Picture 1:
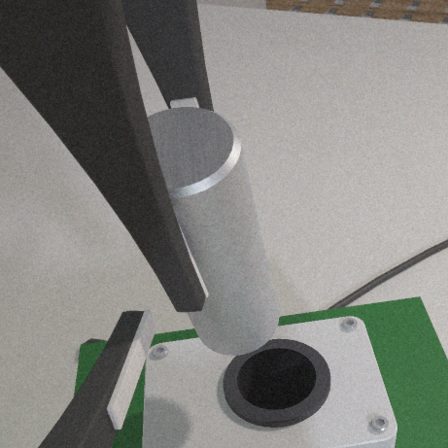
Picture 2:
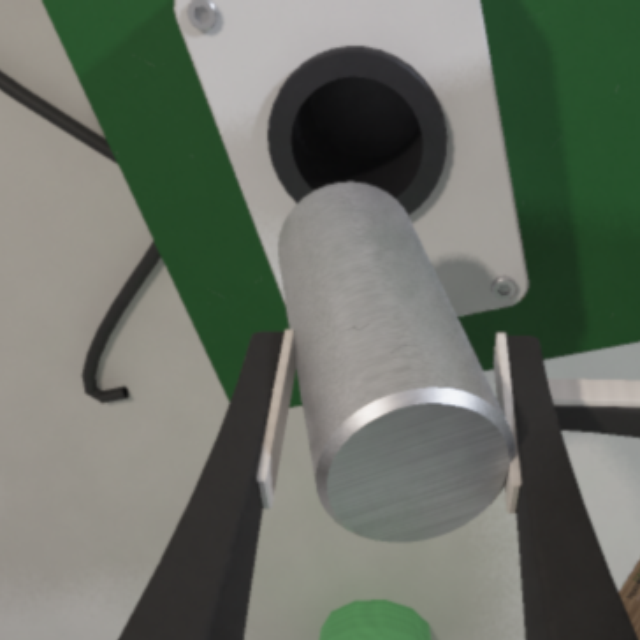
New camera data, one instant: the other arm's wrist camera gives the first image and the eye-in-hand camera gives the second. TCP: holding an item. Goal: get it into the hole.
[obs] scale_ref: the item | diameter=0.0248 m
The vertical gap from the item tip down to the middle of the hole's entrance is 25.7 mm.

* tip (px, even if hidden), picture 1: (238, 320)
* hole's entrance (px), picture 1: (276, 377)
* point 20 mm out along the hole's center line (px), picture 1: (271, 335)
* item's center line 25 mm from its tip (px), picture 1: (219, 268)
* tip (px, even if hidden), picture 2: (346, 246)
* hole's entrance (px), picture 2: (357, 146)
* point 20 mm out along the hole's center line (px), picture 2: (348, 183)
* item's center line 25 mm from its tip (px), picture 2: (368, 317)
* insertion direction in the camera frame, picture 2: [0.03, -0.61, 0.79]
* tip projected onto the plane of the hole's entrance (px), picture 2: (356, 192)
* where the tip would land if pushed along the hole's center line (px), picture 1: (248, 375)
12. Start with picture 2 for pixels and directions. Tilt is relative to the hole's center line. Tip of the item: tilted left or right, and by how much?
Left by 13°
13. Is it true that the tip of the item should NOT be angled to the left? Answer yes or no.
yes
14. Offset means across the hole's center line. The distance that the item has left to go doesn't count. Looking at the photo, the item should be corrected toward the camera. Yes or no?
Yes
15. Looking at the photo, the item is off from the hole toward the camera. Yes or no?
No
